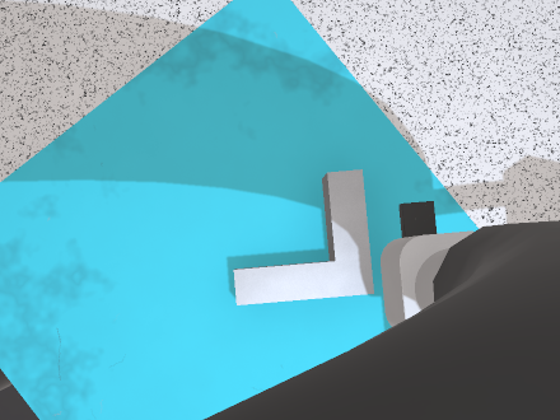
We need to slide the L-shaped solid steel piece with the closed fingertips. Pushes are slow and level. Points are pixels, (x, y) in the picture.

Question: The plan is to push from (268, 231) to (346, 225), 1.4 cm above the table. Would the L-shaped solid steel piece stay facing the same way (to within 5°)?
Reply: No.

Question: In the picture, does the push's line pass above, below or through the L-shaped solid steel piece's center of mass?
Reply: Above it

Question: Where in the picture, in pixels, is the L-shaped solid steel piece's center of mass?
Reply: (319, 255)

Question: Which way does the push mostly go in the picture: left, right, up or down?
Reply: right
